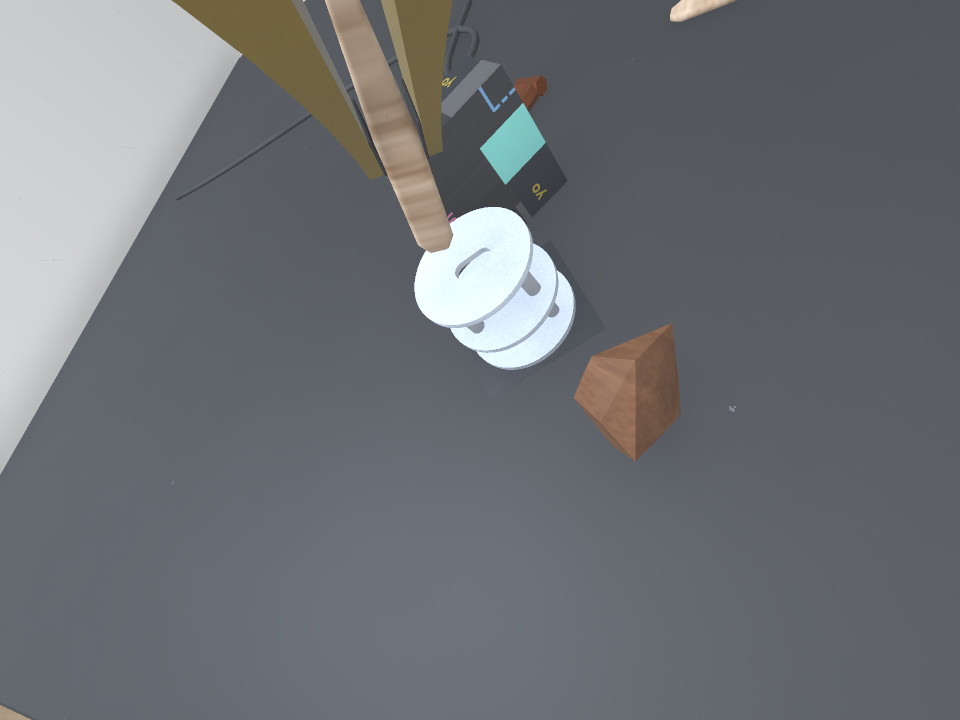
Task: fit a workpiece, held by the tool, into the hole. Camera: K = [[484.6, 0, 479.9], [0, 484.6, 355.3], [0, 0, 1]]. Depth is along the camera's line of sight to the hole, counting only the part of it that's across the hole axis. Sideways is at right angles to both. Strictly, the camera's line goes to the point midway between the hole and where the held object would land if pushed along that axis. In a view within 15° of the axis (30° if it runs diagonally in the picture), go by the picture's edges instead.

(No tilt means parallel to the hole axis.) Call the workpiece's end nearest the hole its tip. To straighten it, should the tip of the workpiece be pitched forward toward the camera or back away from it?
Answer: The tip should be pitched forward toward the camera.
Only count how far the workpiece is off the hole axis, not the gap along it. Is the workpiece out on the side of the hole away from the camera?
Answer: Yes
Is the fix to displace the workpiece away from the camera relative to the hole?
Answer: No
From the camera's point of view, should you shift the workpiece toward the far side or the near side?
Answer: The near side
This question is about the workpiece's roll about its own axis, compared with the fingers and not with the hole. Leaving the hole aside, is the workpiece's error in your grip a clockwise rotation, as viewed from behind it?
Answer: Yes
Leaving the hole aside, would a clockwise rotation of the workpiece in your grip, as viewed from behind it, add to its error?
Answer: Yes
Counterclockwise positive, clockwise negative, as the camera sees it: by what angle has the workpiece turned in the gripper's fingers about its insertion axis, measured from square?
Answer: -12.2°
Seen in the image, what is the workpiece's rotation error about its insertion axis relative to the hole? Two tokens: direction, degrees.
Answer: clockwise 12.0
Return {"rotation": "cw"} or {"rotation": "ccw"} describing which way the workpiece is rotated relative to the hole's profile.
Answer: {"rotation": "cw"}
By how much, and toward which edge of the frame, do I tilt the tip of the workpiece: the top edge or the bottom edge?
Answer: 19.0° toward the top edge
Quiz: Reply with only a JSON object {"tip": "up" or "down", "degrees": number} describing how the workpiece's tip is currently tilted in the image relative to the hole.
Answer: {"tip": "down", "degrees": 19.0}
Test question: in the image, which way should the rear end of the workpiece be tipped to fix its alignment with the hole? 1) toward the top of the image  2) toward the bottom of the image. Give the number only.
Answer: 2
